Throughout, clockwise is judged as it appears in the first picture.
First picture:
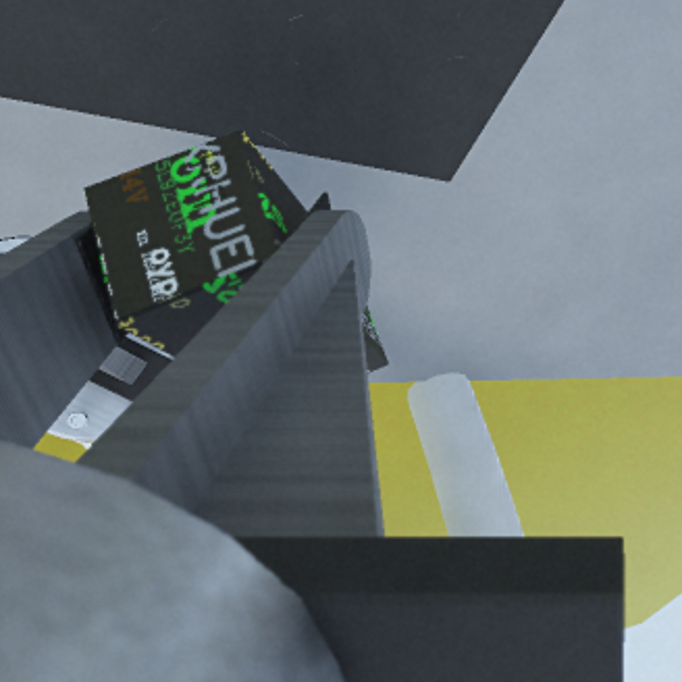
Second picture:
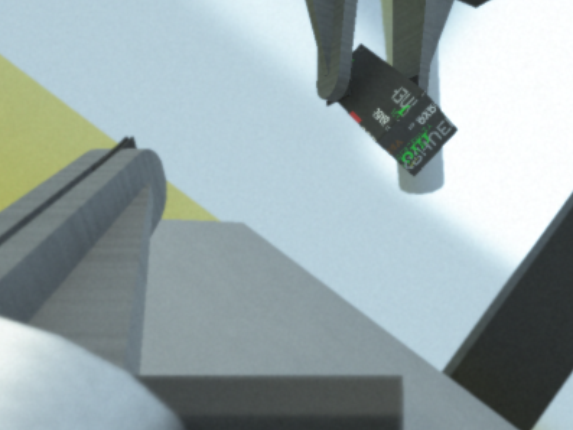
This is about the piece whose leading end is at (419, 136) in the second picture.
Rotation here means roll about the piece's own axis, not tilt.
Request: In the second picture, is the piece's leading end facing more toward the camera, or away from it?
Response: Toward
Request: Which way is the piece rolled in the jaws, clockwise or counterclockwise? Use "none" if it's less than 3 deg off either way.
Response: Counterclockwise
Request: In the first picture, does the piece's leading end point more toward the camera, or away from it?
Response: Away
